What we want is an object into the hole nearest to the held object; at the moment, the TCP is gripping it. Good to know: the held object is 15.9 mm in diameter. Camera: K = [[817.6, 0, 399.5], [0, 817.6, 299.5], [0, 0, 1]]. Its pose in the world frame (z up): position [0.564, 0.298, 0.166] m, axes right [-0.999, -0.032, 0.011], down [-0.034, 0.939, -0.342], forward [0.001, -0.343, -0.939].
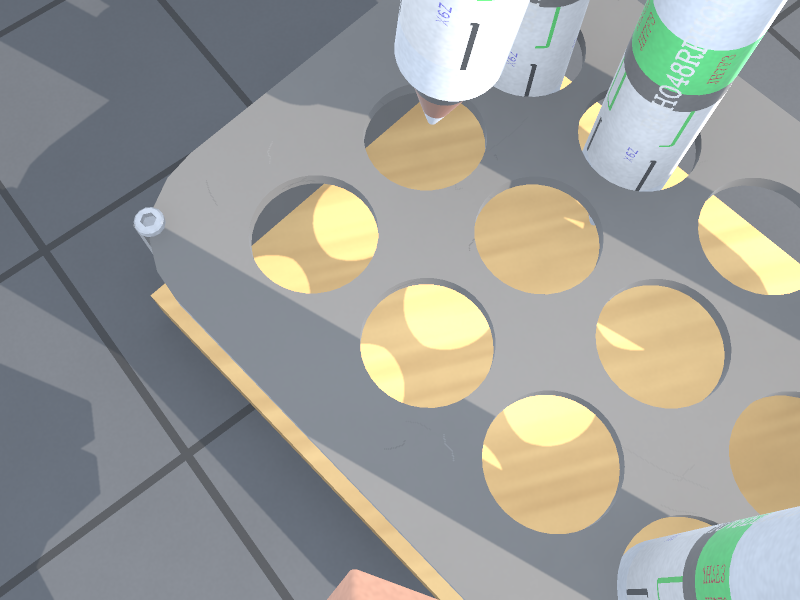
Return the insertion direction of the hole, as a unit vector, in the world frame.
[0.00, 0.00, -1.00]
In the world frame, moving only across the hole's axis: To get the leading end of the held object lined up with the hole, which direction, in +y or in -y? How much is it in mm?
1 mm +y
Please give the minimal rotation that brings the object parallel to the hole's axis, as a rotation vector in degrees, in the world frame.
[5, 4, 0]
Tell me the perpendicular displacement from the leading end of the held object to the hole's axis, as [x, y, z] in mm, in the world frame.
[1.0, 0.7, 0.0]
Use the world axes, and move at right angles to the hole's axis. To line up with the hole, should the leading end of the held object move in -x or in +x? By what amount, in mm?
1 mm +x
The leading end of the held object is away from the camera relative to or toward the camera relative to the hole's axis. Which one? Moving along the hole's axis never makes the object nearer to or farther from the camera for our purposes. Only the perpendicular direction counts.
away
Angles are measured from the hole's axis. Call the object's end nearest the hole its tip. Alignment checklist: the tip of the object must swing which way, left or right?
right
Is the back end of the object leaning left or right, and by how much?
Right, 5°
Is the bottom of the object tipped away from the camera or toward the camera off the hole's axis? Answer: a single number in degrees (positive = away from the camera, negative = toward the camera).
+4
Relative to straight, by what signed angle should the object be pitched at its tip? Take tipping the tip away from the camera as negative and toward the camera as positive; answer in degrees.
+4°
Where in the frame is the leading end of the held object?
(432, 120)
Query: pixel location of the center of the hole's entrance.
(425, 135)
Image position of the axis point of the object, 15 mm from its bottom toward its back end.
(444, 72)
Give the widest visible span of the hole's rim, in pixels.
123
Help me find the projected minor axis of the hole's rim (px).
107
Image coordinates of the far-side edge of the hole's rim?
(429, 83)
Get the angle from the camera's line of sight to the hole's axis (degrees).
32
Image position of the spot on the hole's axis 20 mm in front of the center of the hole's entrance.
(430, 63)
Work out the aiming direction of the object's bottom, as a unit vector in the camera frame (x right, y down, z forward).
[-0.08, 0.26, 0.96]
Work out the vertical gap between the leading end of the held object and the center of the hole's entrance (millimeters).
4
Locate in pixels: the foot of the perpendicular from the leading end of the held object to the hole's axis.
(426, 123)
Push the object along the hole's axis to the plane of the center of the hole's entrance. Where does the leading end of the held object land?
(431, 132)
